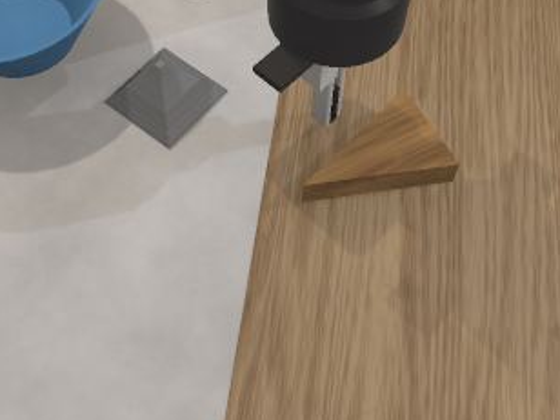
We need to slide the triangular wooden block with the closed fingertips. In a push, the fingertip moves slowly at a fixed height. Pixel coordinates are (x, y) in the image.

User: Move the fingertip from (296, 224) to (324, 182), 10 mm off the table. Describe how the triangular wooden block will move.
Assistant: It slides, and turns clockwise by about 15° (seen from above).
